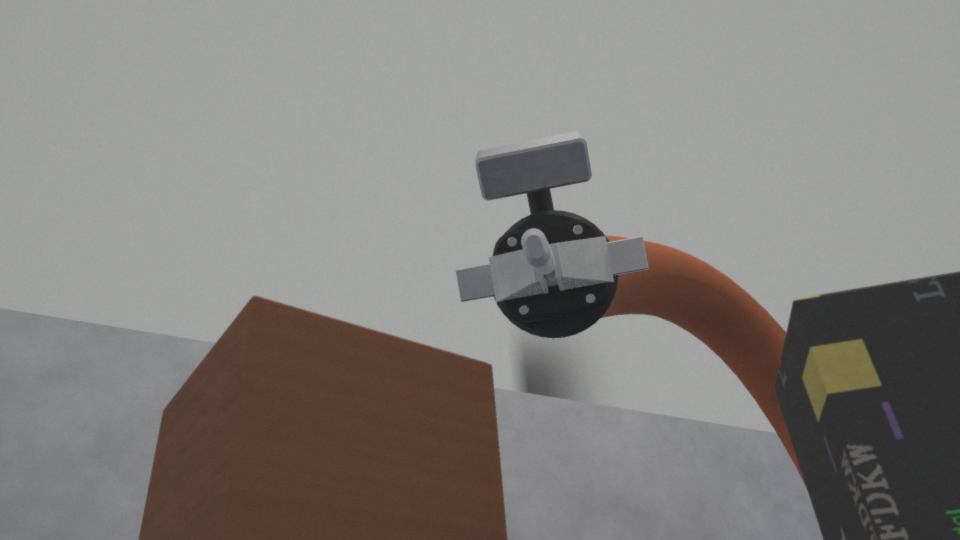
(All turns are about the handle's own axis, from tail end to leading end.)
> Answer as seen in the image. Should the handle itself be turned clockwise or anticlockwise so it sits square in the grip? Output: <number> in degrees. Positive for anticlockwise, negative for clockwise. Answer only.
-7
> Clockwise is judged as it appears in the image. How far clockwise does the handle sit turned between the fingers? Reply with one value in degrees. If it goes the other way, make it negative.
-7
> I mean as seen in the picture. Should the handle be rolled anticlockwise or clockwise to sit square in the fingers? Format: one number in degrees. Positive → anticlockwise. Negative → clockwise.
-7
